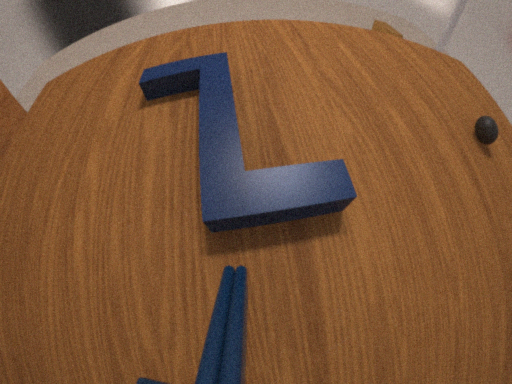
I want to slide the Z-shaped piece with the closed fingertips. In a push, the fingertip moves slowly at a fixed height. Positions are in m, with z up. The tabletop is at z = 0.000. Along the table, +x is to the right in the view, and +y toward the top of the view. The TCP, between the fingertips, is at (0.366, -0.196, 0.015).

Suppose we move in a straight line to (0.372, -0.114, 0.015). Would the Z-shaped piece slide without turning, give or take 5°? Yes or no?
No
